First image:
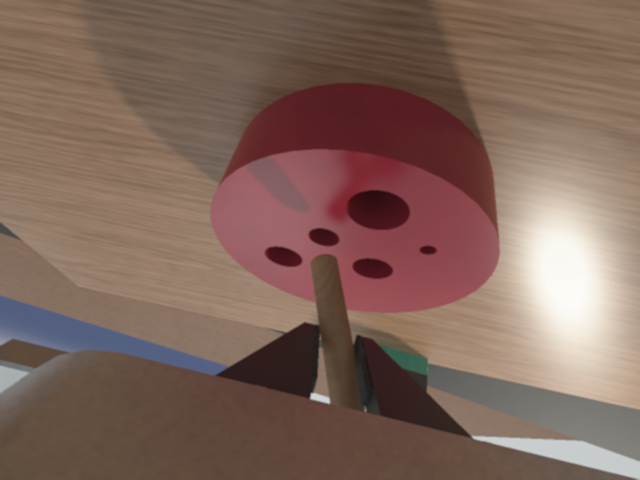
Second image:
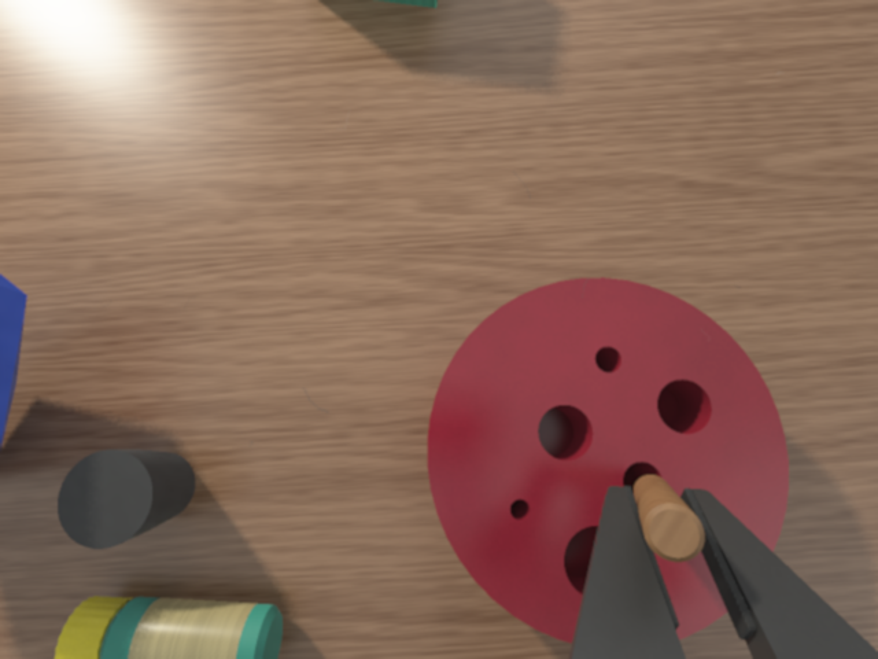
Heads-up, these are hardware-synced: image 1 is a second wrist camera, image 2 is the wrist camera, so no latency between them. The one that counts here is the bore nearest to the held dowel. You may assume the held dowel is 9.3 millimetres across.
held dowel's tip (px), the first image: (323, 259)
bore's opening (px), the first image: (323, 237)
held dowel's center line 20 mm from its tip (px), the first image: (332, 316)
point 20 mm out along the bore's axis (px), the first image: (312, 287)
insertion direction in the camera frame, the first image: [0.20, -0.82, 0.53]
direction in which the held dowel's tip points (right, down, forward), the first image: [-0.14, -0.85, 0.50]
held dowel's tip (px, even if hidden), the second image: (652, 492)
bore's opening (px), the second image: (642, 482)
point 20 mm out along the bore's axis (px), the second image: (676, 491)
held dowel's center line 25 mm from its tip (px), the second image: (660, 507)
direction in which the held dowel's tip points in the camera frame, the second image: [0.34, 0.18, 0.92]
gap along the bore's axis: 10 mm
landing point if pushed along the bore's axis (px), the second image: (637, 488)
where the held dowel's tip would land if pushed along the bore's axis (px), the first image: (328, 236)
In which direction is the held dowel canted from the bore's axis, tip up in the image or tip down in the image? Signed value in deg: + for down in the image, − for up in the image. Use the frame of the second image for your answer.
-5
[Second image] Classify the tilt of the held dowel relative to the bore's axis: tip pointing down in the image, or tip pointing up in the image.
up
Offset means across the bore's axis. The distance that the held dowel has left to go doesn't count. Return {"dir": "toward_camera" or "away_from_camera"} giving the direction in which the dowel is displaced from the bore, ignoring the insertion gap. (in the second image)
{"dir": "toward_camera"}
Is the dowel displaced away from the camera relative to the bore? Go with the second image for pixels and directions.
No
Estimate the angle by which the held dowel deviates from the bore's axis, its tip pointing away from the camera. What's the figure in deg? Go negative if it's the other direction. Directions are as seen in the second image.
19
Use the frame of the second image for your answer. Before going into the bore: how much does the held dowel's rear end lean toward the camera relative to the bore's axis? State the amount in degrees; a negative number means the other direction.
19
